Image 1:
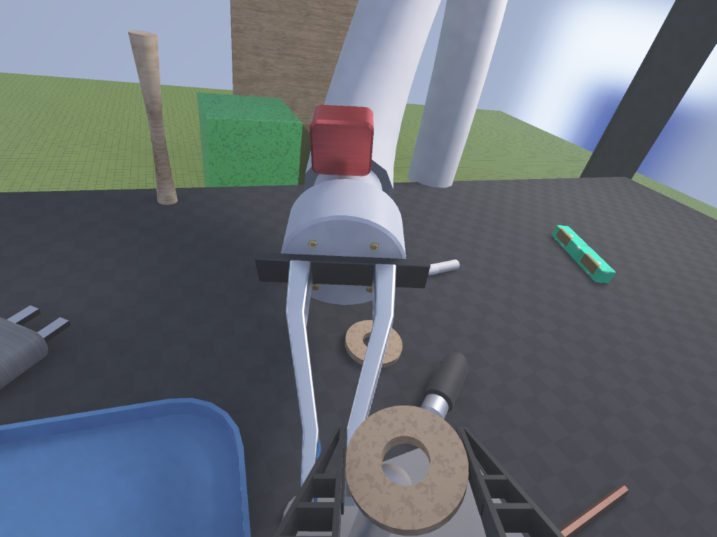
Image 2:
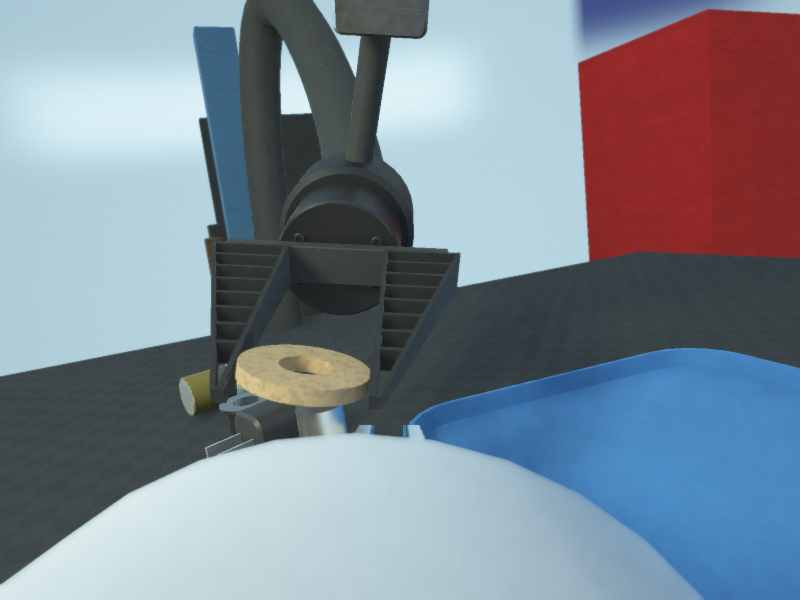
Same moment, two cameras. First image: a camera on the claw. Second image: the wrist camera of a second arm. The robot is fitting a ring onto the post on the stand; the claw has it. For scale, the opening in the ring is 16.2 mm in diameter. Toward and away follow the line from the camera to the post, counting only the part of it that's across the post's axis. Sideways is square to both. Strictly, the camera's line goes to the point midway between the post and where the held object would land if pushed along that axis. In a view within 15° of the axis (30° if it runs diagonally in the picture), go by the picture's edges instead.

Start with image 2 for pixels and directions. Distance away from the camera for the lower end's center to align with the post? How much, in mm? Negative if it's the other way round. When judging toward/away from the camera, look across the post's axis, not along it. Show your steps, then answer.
Image 2: lower end at (303, 380), post at (319, 404)
Image 1: lower end at (405, 466), post at (391, 485)
Let g be the gap along the axis, d the offset away from image 2's camera, and s the offset to the right in image 2
s ≈ -3.5 mm
In image 2 it looks 7.8 mm out along the axis: 0.94 g + 0.34 d = 7.8
In image 1 it looks 7.1 mm out along the axis: 0.46 g - 0.67 d - 0.59 s = 7.1
Solving: g = 8.8 mm, d = -1.5 mm
So: +1.5
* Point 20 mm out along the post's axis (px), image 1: (405, 455)
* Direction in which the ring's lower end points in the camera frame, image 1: [0.12, 0.80, 0.59]
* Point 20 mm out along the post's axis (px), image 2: (309, 342)
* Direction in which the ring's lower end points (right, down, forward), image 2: [-0.16, 0.97, 0.16]
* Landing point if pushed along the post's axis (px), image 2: (308, 408)
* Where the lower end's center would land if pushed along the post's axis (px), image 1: (399, 479)
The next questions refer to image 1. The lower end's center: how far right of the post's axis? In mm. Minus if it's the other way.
+1.6
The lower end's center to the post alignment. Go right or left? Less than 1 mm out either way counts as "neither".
Left
